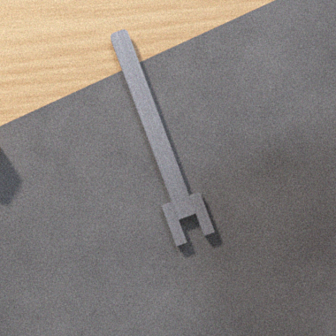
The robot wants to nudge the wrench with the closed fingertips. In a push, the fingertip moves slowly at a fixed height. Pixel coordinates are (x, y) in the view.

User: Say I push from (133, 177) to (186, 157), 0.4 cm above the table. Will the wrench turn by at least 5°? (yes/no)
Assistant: yes
